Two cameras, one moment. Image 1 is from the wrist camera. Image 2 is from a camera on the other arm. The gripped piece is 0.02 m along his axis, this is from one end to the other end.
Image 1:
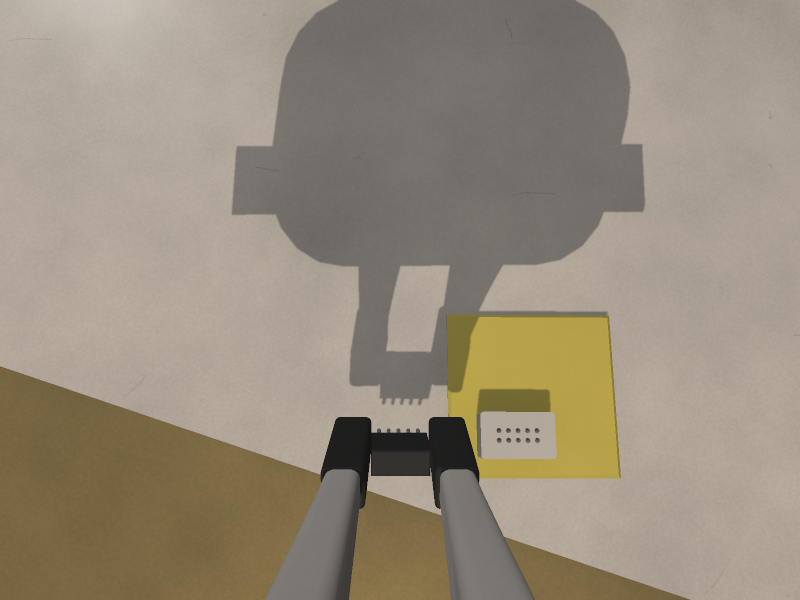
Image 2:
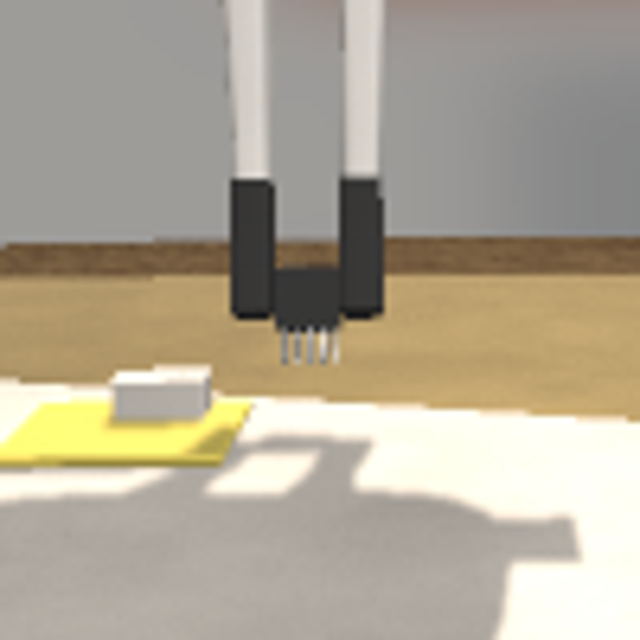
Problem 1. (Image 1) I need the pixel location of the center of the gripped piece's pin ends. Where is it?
(398, 434)

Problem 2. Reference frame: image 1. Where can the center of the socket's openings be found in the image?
(518, 435)

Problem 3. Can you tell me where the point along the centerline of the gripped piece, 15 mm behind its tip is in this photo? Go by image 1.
(400, 455)

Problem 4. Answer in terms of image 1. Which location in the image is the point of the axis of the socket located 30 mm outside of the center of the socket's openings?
(546, 434)

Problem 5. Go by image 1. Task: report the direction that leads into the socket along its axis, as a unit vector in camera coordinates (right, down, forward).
[-0.01, 0.22, 0.98]

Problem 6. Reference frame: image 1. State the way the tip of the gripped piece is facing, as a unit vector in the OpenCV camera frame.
[-0.03, -0.11, 0.99]

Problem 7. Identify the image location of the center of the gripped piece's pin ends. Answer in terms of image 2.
(310, 363)

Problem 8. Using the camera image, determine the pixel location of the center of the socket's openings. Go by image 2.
(161, 375)

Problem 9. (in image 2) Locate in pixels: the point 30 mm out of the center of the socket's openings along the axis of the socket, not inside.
(151, 235)

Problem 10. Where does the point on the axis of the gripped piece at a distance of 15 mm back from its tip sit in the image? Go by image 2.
(308, 292)

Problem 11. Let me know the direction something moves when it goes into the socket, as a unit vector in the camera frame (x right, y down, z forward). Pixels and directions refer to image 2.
[0.08, 0.97, 0.22]

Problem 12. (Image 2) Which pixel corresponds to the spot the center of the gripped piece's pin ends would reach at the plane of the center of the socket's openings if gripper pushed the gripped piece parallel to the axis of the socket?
(310, 372)

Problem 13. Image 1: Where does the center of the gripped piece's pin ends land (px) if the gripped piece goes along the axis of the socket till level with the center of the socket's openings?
(398, 434)

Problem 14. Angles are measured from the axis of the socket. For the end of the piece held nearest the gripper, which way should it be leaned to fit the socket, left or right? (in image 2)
left

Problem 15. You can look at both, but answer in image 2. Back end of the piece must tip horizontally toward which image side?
Left

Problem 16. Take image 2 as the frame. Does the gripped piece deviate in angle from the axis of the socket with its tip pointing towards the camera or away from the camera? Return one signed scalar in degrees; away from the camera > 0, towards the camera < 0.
-19

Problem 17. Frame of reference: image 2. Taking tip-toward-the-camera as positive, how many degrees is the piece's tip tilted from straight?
19 degrees

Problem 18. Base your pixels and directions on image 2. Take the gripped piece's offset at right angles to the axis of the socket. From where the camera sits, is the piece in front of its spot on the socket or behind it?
in front

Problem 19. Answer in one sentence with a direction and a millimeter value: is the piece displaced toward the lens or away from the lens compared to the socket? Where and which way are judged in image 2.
It is displaced 4.8 mm toward the lens.

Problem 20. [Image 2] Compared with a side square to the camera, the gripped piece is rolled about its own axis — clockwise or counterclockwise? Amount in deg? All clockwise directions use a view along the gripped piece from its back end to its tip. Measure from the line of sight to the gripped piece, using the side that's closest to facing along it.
Can't tell exactly from this view: probably between 16 degrees clockwise and 40 degrees counterclockwise. I'd look again from closer, or from another side.

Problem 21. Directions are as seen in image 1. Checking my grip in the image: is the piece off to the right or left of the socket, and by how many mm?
Left, 31.9 mm

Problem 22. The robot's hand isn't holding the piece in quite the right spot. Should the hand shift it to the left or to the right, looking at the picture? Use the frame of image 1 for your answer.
It should shift it to the right.

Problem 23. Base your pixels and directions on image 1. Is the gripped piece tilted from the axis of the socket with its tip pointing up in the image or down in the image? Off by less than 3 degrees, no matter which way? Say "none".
Up

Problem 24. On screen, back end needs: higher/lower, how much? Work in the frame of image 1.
Higher, 19°
